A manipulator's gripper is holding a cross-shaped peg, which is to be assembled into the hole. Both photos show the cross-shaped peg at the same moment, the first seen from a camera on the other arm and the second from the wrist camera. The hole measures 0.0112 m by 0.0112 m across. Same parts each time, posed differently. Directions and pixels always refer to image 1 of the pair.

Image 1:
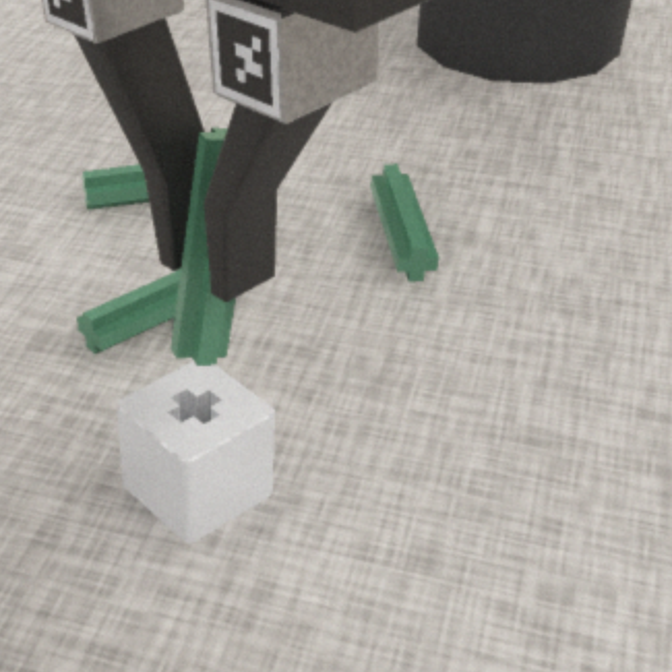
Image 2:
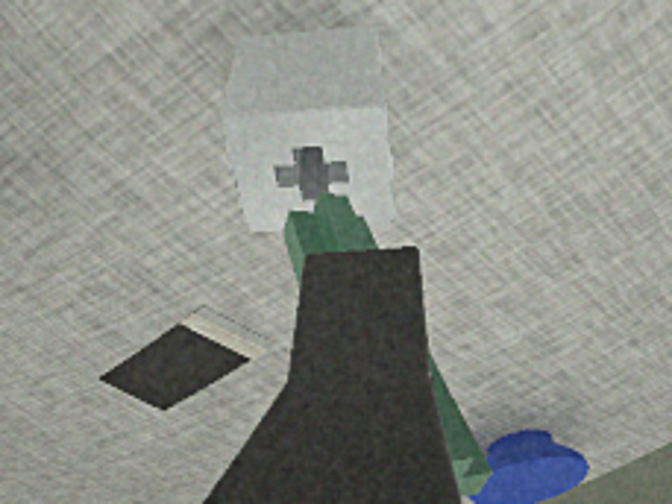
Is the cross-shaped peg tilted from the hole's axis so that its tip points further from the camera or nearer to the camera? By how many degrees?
Nearer, 12°
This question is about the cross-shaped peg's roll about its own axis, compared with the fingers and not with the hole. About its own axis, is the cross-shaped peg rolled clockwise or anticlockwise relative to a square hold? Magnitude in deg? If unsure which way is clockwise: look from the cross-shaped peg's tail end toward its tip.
Clockwise, 23°
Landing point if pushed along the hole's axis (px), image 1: (199, 399)
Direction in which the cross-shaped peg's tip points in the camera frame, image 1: [-0.12, 0.86, 0.49]

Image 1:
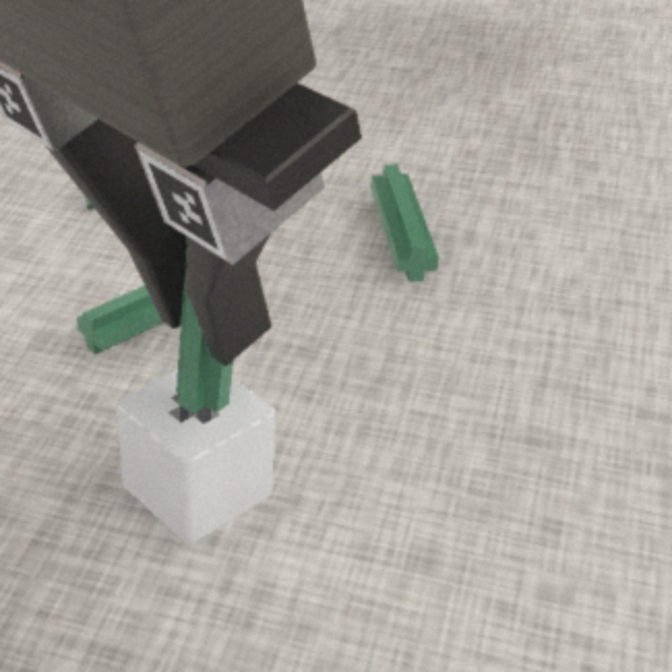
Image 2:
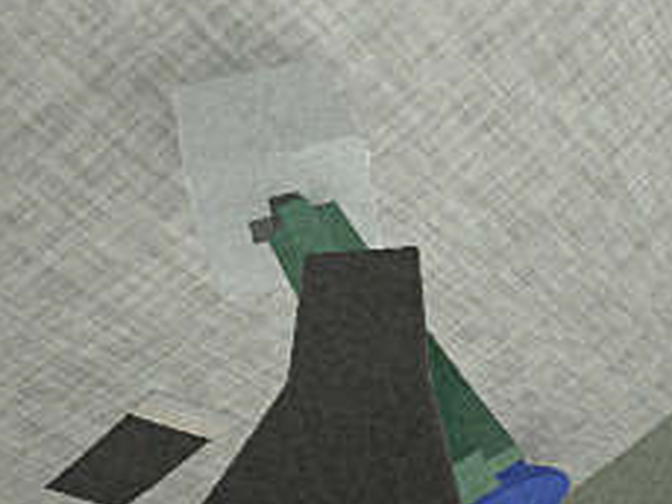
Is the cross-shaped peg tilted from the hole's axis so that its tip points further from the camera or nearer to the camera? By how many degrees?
Nearer, 4°
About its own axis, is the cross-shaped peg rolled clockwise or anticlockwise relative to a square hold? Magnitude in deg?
Anticlockwise, 14°
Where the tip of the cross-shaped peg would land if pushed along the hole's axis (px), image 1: (202, 402)
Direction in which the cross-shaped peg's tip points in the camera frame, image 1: [-0.06, 0.79, 0.61]

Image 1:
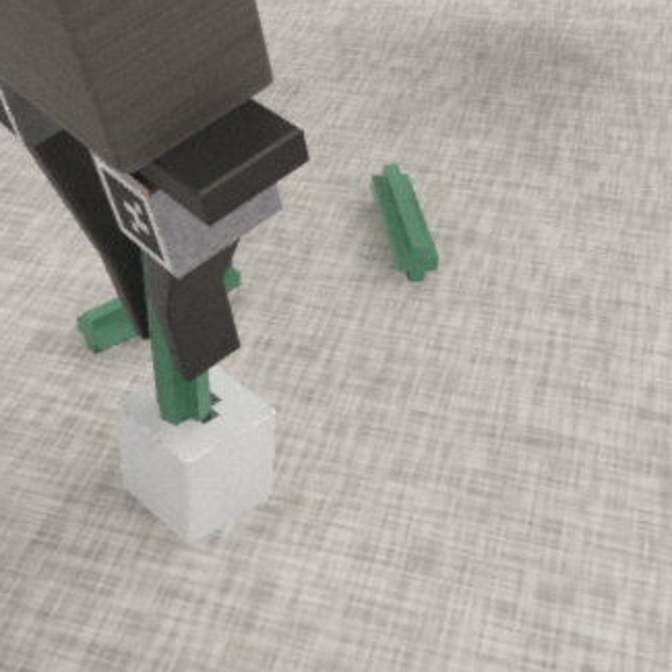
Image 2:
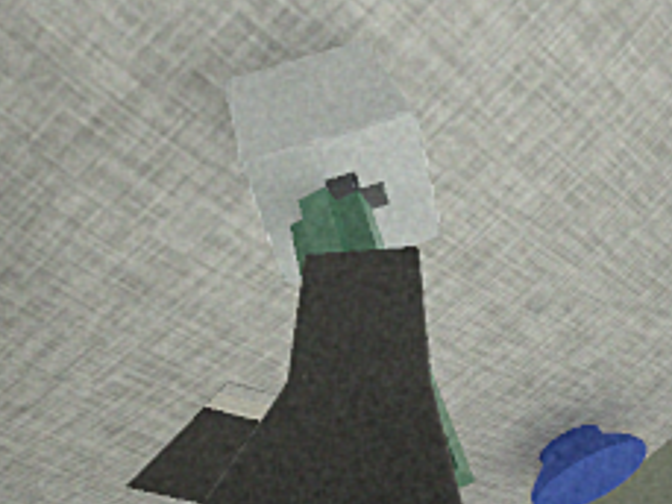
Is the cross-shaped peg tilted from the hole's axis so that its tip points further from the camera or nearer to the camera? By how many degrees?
Further, 3°
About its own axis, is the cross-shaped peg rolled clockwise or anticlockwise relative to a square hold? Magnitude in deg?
Anticlockwise, 22°
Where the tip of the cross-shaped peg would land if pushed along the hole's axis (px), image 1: (184, 412)
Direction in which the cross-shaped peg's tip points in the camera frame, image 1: [0.06, 0.71, 0.70]

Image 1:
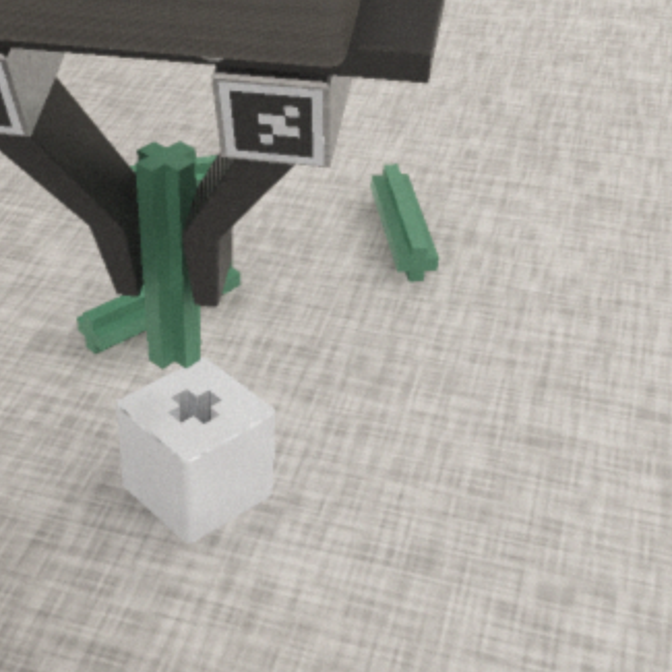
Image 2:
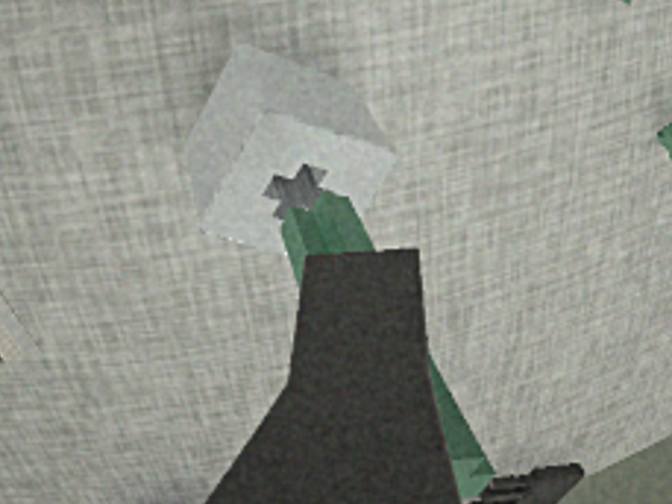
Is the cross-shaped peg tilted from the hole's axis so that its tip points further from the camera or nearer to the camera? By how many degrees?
Further, 1°
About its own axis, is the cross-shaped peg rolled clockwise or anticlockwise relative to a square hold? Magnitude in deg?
Clockwise, 31°
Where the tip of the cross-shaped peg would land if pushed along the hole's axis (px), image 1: (177, 401)
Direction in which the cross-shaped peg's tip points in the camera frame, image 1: [0.04, 0.74, 0.67]

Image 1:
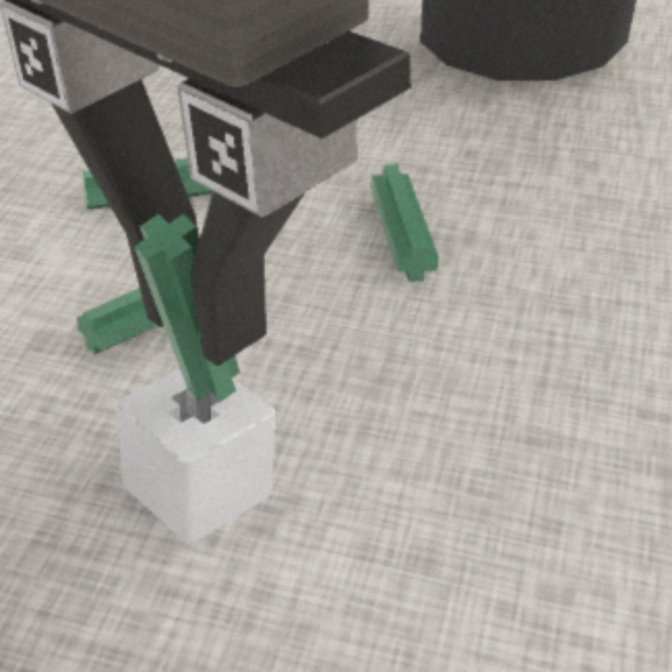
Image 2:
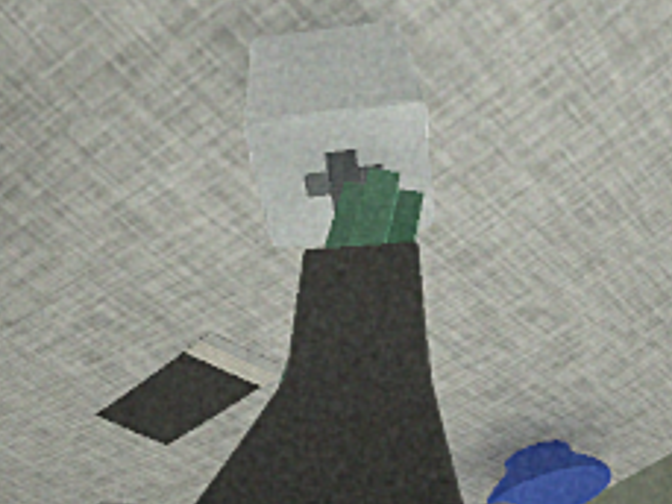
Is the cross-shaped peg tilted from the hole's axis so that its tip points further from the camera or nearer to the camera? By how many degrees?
Further, 15°
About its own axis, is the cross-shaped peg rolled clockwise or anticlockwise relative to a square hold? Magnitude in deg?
Clockwise, 9°
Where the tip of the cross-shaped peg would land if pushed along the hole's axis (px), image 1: (214, 396)
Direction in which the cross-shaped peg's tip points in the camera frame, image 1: [0.22, 0.54, 0.81]
